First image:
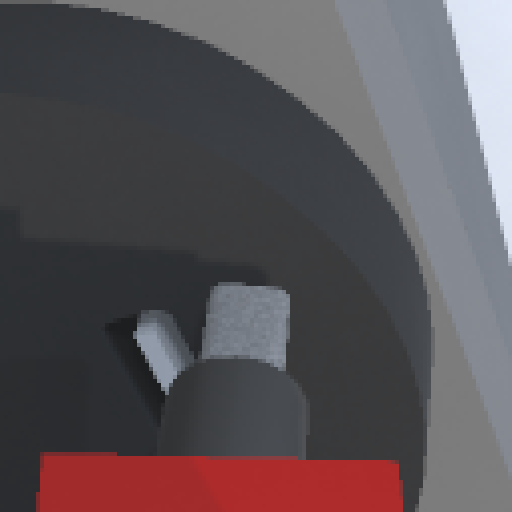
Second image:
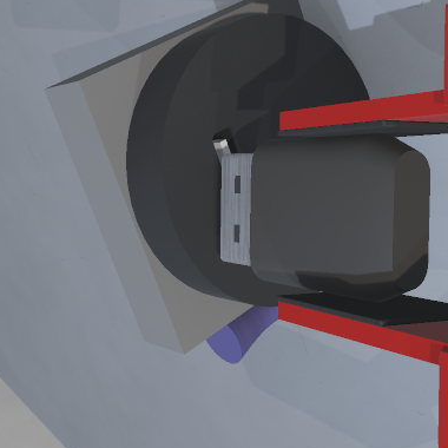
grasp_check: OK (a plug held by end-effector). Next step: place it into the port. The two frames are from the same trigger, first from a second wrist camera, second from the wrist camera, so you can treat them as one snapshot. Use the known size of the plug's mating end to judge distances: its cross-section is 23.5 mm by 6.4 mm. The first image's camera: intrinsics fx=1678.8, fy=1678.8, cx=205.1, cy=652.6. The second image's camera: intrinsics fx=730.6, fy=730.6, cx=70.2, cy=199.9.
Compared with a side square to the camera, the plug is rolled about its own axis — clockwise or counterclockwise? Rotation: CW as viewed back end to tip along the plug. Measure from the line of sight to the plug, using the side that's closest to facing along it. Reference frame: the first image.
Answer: Counterclockwise
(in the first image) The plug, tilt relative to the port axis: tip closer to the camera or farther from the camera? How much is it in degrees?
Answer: 1° farther
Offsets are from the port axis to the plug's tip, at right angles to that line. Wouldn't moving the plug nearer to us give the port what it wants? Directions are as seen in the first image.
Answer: No
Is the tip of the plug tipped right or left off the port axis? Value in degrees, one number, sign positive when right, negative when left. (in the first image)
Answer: -2
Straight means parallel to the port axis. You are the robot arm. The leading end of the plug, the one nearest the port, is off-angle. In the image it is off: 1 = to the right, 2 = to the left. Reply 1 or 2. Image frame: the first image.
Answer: 2
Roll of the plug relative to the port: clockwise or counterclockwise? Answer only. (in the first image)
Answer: Clockwise
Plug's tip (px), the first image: (243,401)
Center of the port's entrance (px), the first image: (187,422)
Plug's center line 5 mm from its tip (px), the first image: (238,440)
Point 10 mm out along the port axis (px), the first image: (170,499)
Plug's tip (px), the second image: (232,207)
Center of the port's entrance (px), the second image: (238,178)
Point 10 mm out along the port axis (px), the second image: (269,178)
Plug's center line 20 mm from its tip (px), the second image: (297,212)
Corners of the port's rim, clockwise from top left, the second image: (210,136), (232,124), (264,219), (244,232)
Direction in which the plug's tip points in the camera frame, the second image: [-0.44, -0.04, 0.90]
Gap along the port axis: 3.9 mm
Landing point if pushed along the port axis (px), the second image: (220,207)
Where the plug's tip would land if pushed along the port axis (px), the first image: (249,371)
